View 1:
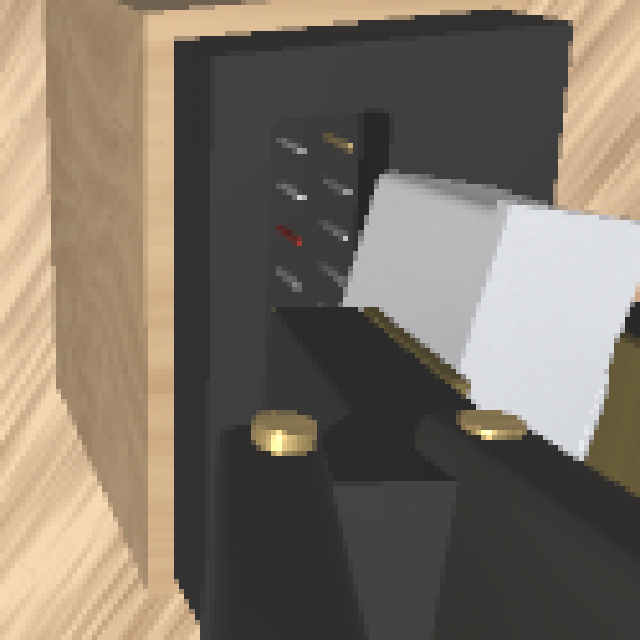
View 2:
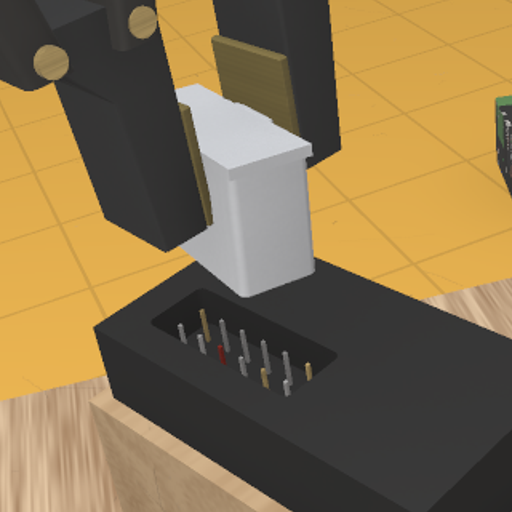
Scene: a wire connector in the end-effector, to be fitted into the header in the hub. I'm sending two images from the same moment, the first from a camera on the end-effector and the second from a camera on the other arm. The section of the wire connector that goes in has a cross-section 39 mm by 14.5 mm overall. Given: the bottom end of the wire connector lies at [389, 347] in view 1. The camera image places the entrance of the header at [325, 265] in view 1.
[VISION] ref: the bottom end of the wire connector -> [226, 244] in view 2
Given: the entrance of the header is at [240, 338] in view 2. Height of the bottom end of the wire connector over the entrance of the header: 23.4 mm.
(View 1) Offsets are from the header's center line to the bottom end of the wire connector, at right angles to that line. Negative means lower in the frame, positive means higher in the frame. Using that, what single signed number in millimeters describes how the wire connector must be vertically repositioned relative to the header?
+2.9 mm
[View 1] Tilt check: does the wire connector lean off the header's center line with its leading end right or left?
Left
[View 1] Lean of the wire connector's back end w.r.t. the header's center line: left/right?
Right
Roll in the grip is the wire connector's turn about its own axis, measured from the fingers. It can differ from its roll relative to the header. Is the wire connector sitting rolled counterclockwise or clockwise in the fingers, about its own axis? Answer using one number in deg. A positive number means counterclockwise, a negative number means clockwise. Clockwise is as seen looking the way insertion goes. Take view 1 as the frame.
-10
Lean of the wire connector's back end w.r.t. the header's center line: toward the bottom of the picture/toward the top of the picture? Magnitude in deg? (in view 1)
Up, 3°
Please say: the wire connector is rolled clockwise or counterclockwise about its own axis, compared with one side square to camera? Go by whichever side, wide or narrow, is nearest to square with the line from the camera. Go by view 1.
Counterclockwise
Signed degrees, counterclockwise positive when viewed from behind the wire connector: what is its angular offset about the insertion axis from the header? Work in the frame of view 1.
-14
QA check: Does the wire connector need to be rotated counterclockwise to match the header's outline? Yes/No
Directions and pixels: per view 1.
Yes
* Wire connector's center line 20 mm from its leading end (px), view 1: [494, 407]
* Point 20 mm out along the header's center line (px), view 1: [388, 313]
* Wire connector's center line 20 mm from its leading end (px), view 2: [213, 141]
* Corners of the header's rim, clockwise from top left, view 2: [147, 322], [201, 286], [341, 354], [286, 398]
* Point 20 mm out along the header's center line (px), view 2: [223, 252]
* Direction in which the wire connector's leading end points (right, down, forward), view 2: [0.09, 0.88, 0.46]
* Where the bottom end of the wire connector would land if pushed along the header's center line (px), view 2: [246, 346]
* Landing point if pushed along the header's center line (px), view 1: [316, 286]
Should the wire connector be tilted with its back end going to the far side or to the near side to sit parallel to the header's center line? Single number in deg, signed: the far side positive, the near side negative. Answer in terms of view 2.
-5
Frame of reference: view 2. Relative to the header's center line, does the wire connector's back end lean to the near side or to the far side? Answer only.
Far side
